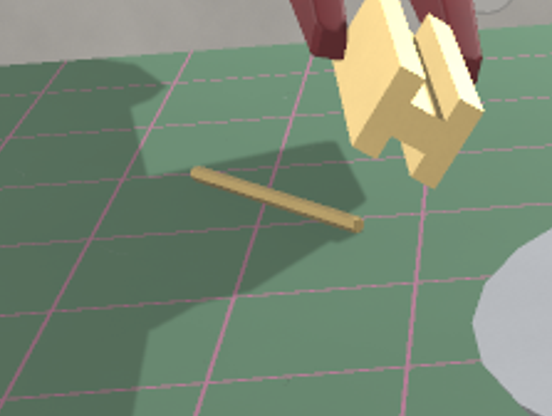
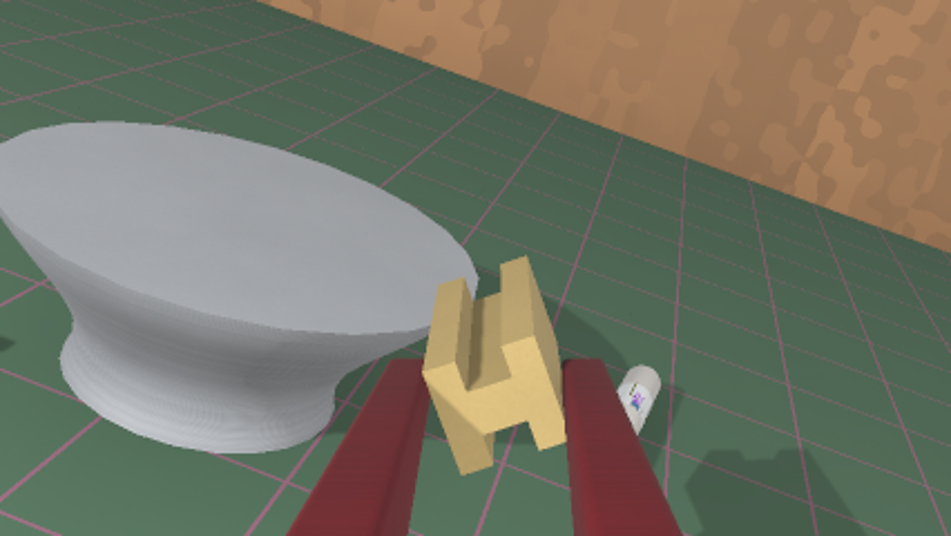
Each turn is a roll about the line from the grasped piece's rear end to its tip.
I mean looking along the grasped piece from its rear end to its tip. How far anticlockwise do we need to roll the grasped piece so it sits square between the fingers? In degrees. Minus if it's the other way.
-19

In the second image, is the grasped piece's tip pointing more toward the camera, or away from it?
away

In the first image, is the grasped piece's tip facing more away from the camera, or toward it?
toward

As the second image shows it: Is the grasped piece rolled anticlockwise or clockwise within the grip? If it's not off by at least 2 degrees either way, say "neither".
anticlockwise
